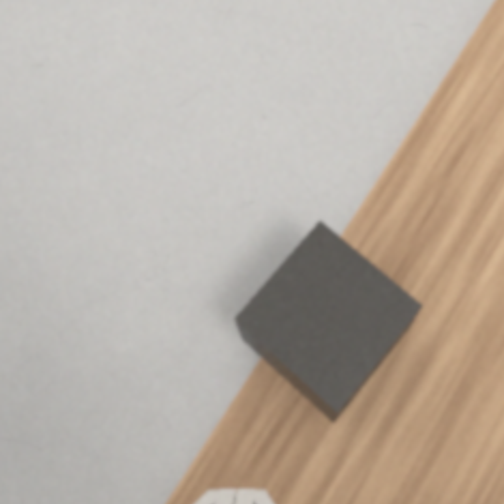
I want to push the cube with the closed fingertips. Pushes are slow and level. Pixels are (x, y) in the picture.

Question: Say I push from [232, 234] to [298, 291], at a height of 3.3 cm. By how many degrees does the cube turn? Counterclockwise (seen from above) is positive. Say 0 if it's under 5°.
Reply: 0
